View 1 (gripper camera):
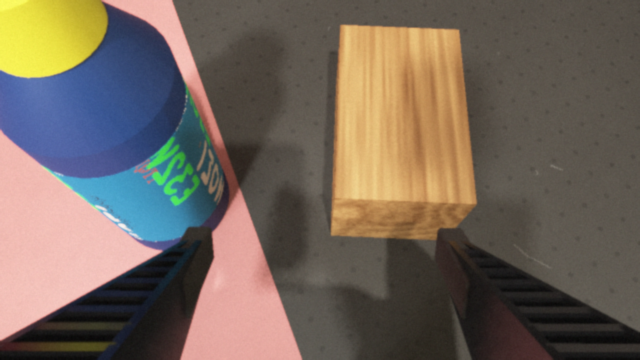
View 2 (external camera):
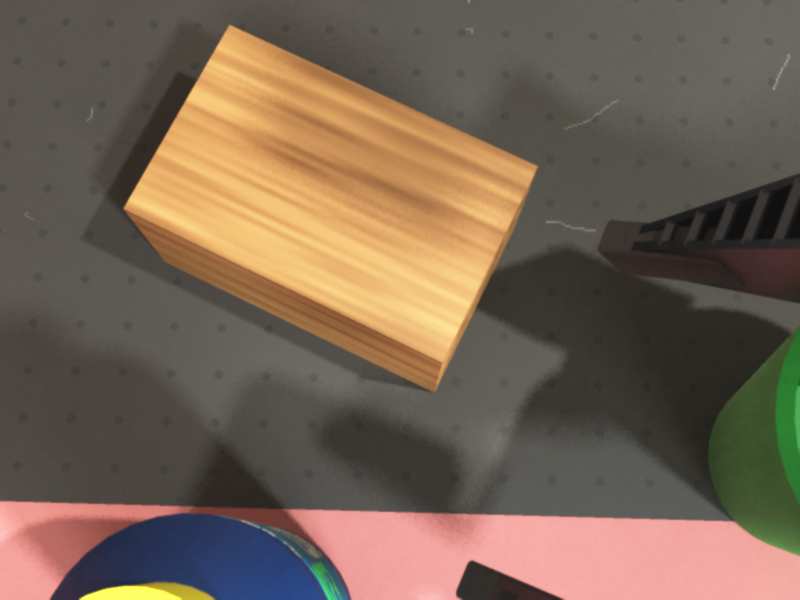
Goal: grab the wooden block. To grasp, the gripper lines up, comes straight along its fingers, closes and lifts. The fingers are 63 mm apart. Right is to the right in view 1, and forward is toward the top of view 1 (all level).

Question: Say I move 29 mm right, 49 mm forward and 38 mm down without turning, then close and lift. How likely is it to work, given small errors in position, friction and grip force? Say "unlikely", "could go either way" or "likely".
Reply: likely

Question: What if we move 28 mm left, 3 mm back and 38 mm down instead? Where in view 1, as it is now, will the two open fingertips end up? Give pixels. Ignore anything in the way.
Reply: [156, 280] and [332, 281]

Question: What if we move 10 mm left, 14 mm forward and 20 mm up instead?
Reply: [163, 167] and [410, 169]
